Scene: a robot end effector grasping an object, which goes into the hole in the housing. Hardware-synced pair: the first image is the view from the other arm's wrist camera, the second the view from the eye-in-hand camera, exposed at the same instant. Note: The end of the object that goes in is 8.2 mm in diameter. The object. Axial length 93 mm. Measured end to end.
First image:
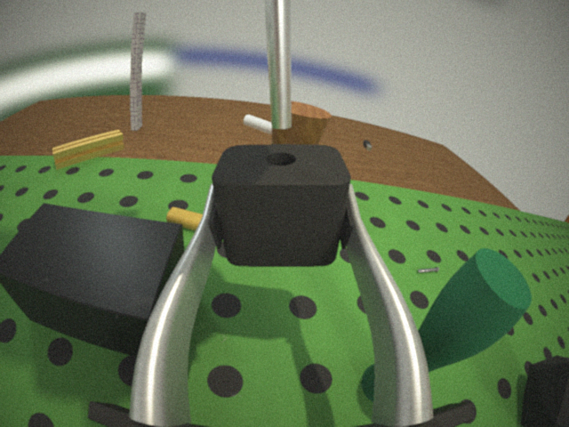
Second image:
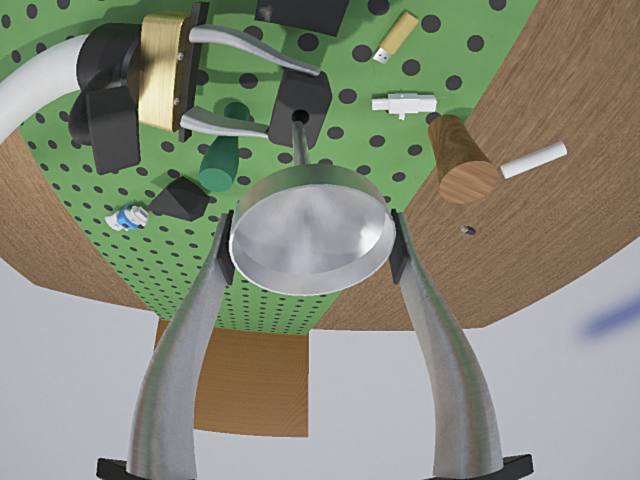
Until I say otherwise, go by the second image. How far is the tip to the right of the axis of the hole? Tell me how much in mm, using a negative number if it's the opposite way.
-1.7
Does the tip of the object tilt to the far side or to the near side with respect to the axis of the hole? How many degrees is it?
1° to the far side
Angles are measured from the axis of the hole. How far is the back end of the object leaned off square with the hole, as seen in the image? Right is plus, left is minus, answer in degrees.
4°
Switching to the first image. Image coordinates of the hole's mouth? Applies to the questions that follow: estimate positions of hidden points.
(281, 158)
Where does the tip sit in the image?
(281, 126)
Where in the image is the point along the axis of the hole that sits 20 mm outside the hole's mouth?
(281, 104)
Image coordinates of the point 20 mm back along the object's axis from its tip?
(279, 66)
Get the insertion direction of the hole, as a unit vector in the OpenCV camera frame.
[0.00, 0.80, 0.60]
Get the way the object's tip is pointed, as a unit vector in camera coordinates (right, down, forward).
[0.03, 0.84, 0.55]
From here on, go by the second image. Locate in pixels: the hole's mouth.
(300, 117)
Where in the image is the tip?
(297, 125)
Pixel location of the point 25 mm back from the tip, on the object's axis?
(300, 147)
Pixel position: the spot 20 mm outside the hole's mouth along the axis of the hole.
(300, 132)
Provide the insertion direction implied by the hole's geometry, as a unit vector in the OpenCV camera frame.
[-0.04, -0.75, 0.66]
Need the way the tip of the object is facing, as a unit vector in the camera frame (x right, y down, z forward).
[-0.11, -0.74, 0.67]
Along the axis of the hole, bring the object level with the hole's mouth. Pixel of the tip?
(297, 116)
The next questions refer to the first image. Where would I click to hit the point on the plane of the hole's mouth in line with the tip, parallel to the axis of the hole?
(281, 160)
